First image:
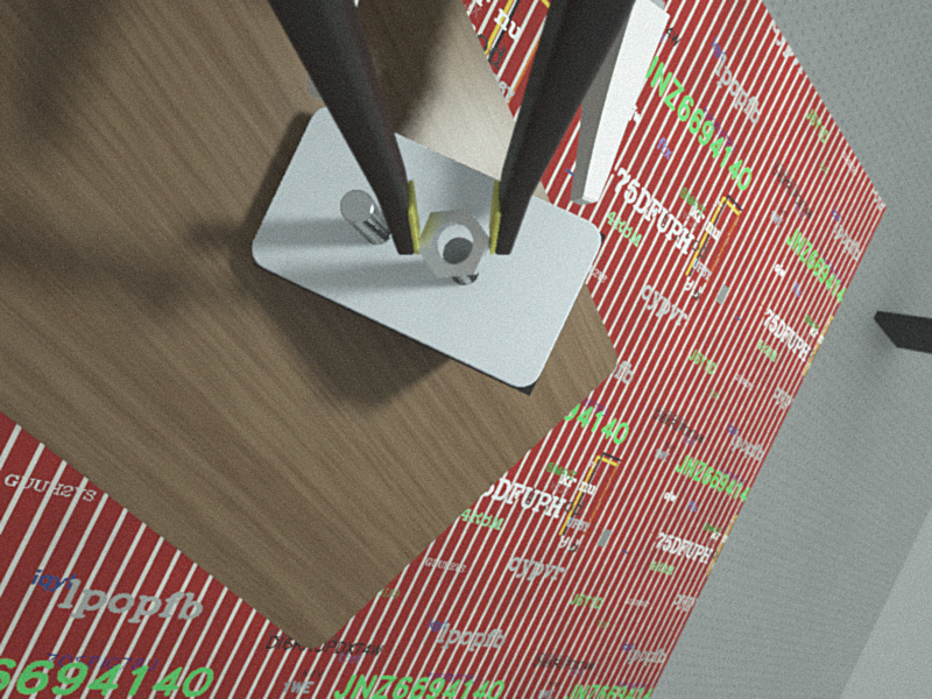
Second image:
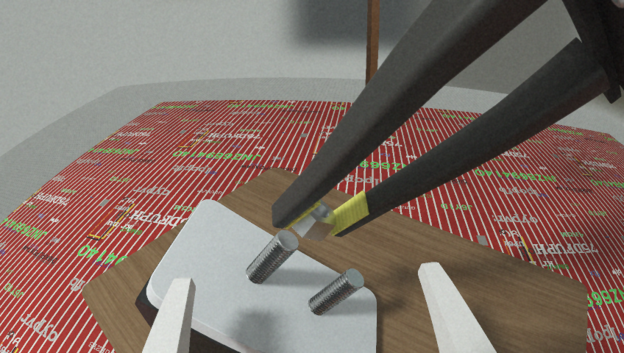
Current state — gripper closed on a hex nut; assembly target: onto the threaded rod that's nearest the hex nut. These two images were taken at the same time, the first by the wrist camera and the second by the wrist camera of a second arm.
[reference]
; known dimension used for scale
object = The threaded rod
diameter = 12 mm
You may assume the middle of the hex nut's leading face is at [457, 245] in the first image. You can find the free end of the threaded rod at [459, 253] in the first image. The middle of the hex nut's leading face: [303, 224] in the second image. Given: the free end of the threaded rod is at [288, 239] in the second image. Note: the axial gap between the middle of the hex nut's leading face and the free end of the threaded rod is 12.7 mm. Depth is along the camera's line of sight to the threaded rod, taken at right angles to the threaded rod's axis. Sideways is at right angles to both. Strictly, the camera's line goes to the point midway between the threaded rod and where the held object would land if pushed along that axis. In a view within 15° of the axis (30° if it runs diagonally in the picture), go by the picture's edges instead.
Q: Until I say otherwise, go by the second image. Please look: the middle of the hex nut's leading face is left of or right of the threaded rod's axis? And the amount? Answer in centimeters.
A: 0.0 cm

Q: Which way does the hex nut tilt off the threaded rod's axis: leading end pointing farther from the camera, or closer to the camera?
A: Closer

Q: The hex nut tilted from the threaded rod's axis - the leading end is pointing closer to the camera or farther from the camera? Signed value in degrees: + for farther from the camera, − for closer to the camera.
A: -10
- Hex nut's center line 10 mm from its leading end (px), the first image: [452, 243]
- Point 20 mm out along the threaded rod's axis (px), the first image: [455, 240]
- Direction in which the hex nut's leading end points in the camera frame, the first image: [0.11, -0.15, 0.98]
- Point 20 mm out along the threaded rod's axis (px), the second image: [312, 213]
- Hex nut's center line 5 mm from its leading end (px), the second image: [310, 215]
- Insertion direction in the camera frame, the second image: [-0.55, 0.67, 0.50]
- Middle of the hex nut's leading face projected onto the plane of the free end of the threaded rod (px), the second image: [288, 240]
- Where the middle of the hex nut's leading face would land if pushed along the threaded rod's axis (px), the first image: [459, 253]
